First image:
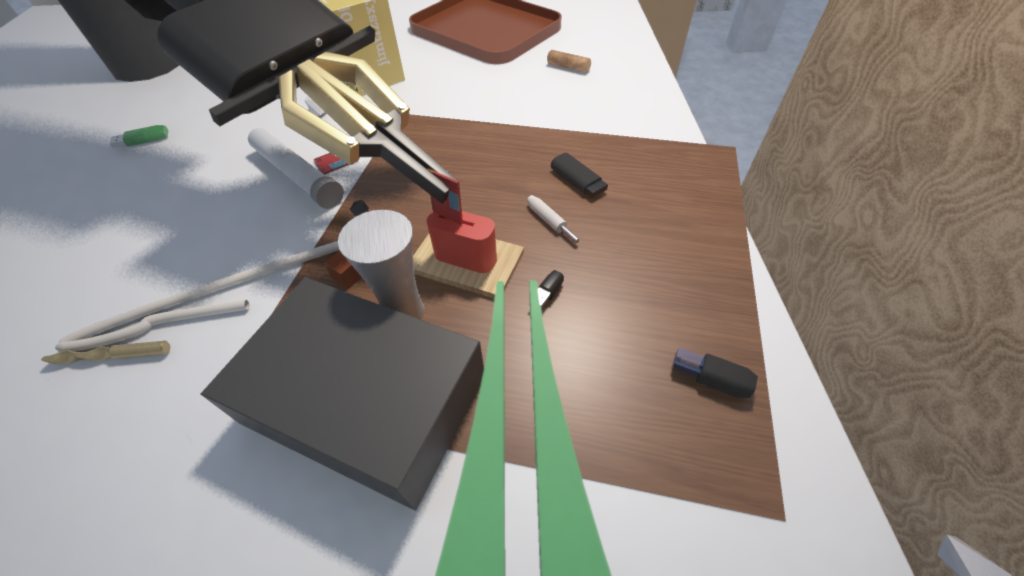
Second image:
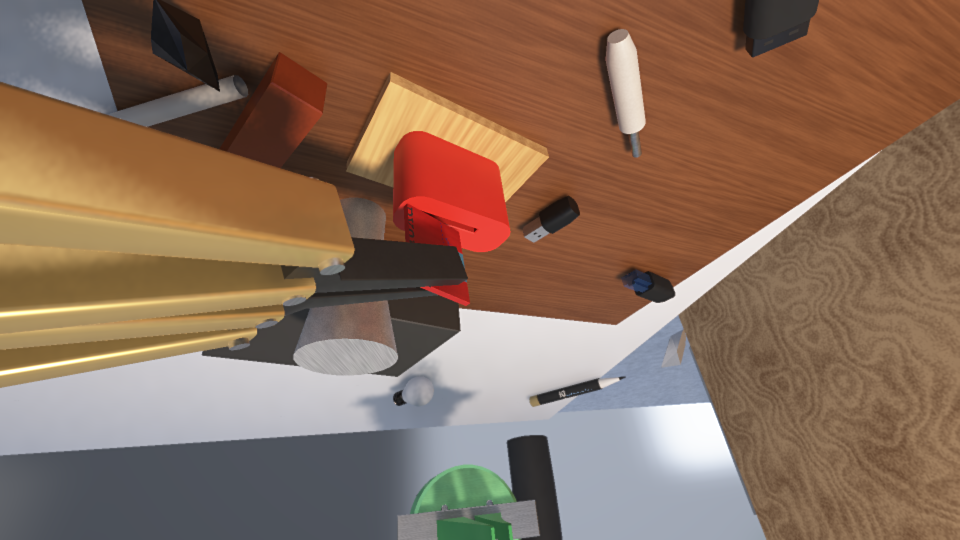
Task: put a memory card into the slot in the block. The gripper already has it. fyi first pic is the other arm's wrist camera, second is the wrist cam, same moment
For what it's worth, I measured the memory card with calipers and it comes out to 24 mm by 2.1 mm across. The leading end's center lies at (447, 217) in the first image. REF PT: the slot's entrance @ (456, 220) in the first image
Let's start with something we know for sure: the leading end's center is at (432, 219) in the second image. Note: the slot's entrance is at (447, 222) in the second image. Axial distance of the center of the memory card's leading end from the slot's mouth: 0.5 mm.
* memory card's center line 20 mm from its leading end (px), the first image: (444, 192)
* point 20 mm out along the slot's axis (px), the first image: (452, 196)
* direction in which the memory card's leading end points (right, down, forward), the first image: [0.00, 0.68, 0.74]
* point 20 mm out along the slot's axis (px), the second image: (451, 268)
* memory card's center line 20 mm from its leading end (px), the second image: (437, 263)
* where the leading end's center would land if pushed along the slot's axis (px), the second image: (432, 218)
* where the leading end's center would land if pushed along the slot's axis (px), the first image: (447, 218)

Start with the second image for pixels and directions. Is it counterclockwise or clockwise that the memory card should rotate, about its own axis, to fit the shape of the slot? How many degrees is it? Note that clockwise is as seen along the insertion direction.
13.1 degrees counterclockwise

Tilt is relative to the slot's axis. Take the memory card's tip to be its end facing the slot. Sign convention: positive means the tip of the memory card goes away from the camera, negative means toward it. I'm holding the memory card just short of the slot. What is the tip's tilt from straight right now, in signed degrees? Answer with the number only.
4.6

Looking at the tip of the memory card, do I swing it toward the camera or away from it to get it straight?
Toward

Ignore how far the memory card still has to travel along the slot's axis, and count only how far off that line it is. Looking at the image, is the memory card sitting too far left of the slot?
Yes

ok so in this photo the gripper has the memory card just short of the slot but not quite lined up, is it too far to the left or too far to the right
too far to the left

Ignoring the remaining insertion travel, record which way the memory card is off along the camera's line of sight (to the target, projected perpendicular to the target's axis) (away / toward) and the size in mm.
Toward, 3 mm

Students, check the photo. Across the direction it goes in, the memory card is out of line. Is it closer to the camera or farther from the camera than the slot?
Closer

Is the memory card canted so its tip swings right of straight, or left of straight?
Left

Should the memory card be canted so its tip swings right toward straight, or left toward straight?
Right

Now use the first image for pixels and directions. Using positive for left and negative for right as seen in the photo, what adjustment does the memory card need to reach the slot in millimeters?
-5 mm

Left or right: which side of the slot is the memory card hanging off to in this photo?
left
